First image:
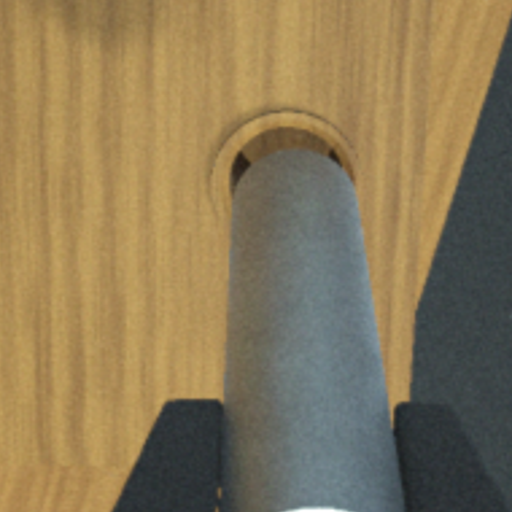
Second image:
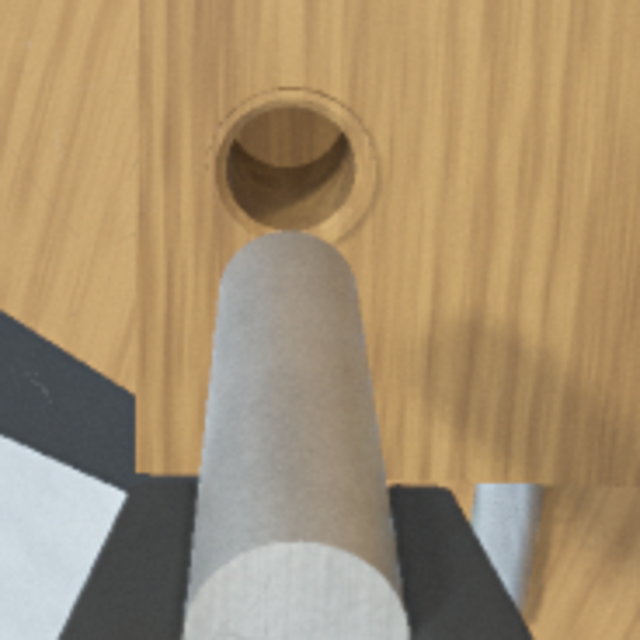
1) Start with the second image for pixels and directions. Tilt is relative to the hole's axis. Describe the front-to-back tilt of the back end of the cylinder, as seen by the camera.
Leaning toward the camera
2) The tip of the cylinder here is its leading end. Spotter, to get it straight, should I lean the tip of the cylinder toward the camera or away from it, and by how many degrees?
Toward the camera, 3°
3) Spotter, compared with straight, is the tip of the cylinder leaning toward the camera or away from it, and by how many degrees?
Away from the camera, 3°
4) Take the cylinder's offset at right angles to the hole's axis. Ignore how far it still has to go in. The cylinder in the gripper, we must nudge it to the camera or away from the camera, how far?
To the camera, 6.7 mm.
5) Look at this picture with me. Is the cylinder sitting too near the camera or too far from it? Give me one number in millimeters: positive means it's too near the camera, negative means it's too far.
-6.7 mm
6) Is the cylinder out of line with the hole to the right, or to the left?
left
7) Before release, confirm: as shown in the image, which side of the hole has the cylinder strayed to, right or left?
Left
